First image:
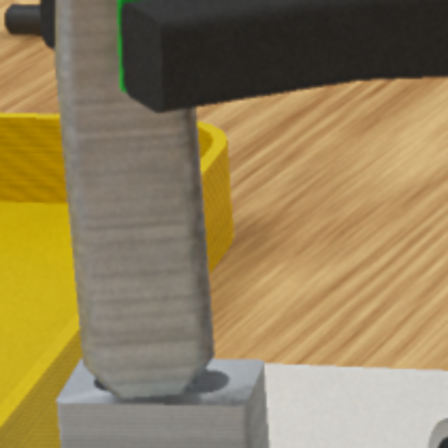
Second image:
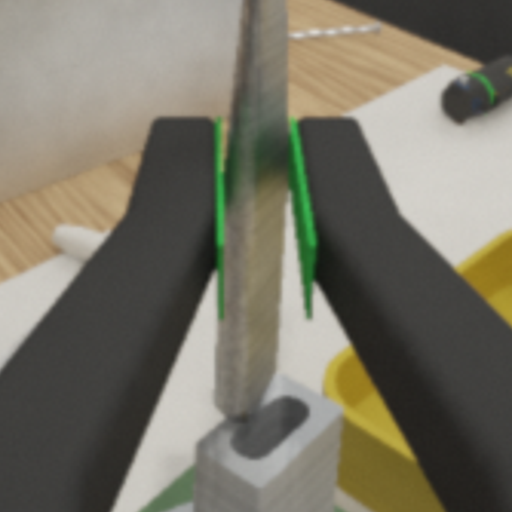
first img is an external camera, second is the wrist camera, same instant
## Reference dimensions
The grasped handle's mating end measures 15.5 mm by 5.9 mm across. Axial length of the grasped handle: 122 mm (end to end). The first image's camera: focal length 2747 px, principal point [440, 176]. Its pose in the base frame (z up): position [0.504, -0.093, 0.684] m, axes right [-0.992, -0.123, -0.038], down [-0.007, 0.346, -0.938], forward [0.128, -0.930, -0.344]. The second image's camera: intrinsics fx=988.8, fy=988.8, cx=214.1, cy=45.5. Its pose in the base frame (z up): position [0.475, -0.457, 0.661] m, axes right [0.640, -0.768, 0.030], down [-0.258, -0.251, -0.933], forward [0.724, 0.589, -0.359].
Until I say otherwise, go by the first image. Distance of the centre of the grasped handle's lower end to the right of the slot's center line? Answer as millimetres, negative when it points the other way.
-1
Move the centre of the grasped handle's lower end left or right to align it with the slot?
Right
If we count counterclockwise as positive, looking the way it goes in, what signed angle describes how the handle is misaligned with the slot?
11°
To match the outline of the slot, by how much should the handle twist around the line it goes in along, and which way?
Clockwise, 11°.
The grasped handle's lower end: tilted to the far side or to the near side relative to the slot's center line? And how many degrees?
0°
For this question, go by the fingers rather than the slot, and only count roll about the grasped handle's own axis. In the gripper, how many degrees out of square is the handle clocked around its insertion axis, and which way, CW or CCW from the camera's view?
29° CW
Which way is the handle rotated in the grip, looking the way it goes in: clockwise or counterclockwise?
clockwise
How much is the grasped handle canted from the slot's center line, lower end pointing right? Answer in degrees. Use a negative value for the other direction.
0
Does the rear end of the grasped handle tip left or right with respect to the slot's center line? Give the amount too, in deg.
0°
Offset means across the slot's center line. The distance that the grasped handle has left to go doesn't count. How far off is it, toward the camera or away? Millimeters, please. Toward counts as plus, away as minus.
+5 mm
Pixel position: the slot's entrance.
[161, 380]
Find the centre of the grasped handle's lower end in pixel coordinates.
[151, 389]
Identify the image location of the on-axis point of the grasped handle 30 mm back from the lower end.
[131, 150]
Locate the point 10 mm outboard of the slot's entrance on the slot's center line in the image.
[155, 303]
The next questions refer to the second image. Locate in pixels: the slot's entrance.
[271, 426]
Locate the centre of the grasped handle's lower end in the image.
[245, 404]
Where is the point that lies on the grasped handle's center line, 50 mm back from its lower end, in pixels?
[258, 124]
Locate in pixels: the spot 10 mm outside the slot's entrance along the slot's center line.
[274, 375]
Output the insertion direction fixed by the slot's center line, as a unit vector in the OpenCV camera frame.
[-0.03, 0.93, 0.36]
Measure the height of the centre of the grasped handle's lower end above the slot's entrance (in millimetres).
1 mm
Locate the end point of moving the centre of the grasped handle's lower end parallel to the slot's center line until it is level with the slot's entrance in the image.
[244, 411]
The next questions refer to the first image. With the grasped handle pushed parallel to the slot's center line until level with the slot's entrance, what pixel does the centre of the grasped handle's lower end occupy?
[152, 399]
